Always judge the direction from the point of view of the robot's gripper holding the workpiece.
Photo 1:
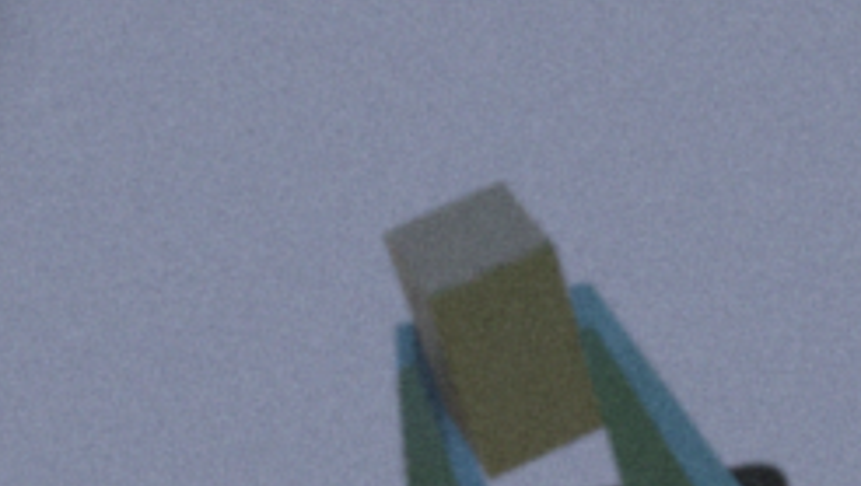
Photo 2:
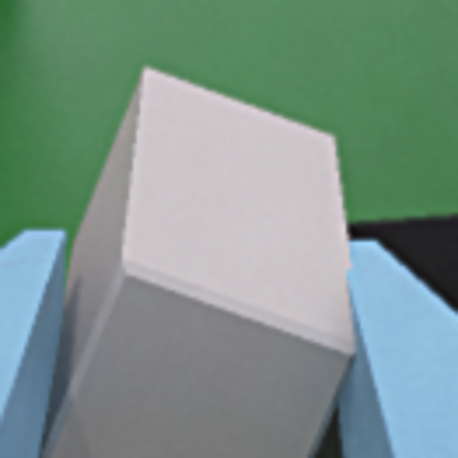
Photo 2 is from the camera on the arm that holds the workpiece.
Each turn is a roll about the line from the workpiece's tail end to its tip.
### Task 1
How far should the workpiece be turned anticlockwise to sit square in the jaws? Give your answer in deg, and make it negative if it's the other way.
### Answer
19

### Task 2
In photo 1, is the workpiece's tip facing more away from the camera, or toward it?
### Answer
Toward
